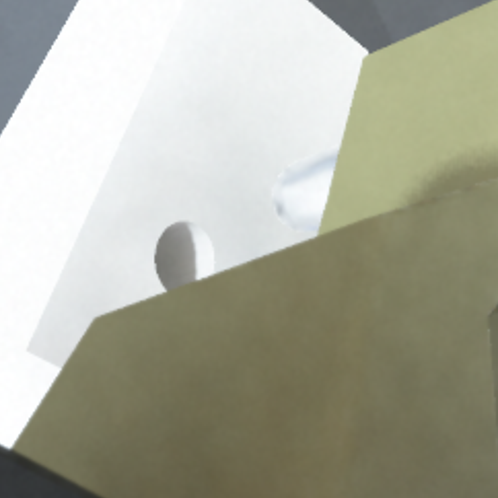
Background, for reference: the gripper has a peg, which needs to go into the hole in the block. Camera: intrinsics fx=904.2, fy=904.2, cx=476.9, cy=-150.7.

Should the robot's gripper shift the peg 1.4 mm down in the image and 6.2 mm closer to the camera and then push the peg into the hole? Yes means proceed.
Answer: No. Swing the peg's tail end 7.6° closer to the camera, pivoting on its tip. Then make that move, and push it straight in.
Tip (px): (280, 205)
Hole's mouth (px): (185, 259)
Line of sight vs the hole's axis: 39.9°
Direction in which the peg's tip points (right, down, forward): [-0.85, 0.42, 0.31]
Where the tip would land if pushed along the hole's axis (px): (228, 226)
